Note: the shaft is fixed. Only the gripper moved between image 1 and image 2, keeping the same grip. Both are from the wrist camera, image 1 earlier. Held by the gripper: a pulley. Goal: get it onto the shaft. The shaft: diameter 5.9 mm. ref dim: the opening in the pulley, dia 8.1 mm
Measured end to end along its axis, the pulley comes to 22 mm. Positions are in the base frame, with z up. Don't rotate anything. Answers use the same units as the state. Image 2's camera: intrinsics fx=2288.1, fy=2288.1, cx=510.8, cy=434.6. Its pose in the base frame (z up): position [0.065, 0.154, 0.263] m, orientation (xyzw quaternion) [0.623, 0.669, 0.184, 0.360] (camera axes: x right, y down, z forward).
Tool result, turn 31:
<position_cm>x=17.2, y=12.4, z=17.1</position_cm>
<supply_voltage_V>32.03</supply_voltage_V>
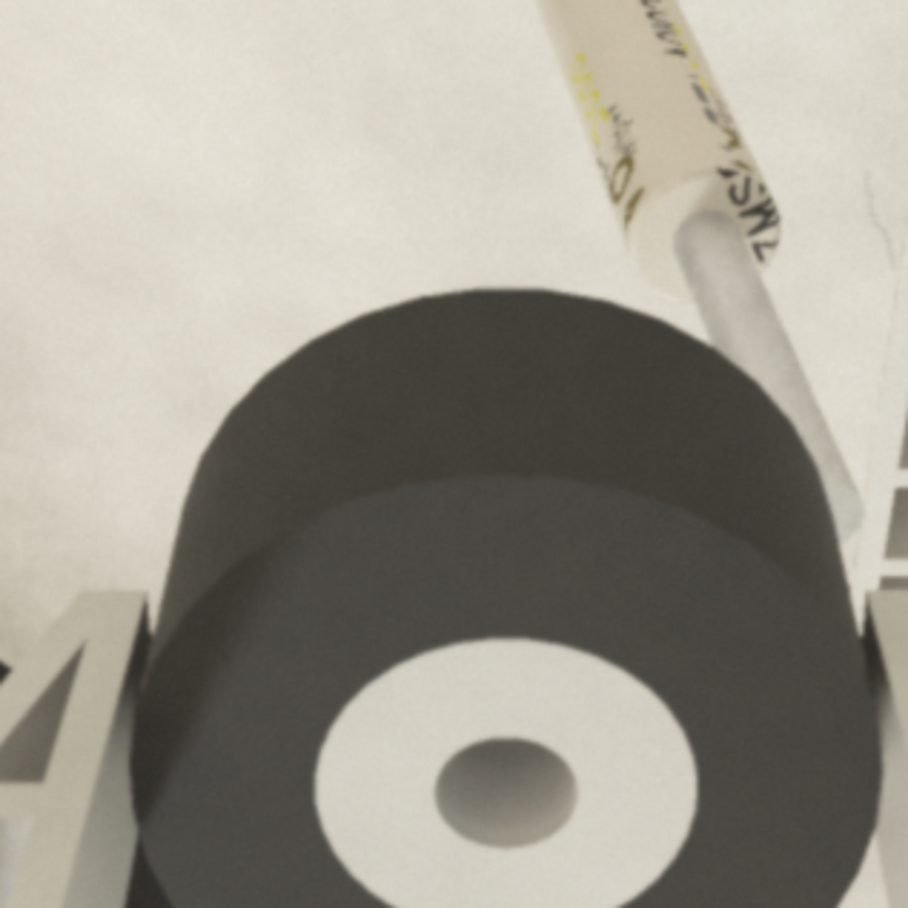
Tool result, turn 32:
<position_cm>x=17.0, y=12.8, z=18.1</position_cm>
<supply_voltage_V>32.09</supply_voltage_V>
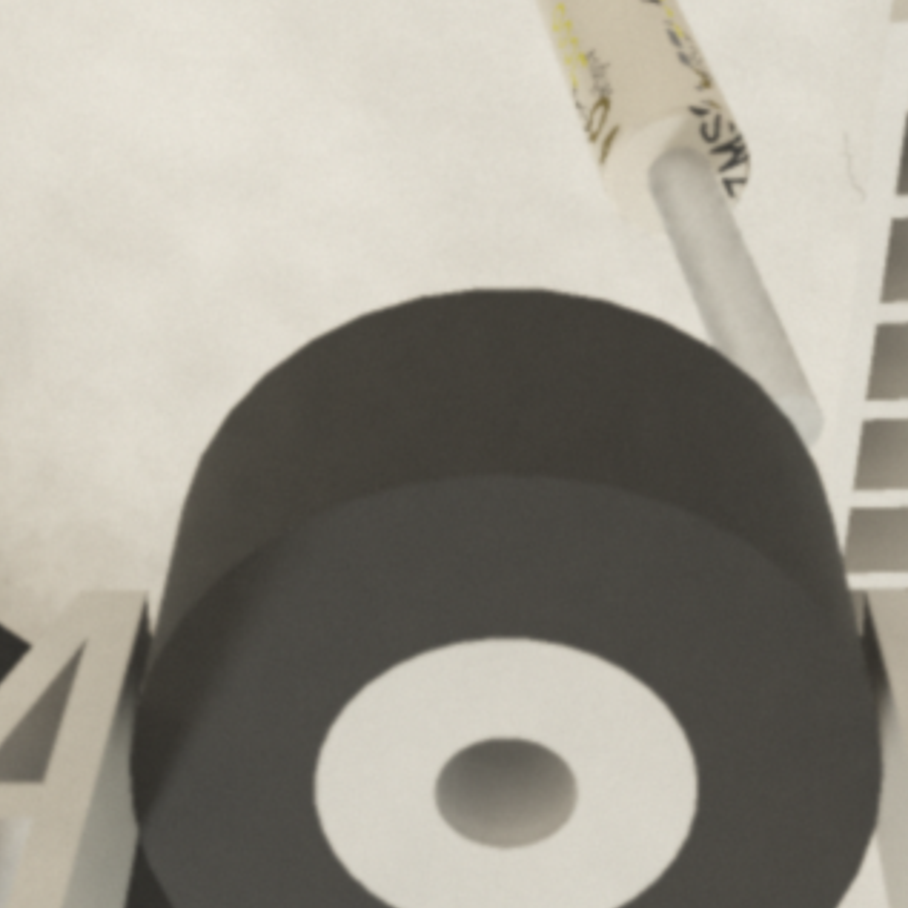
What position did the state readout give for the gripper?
x=17.0, y=12.8, z=18.1
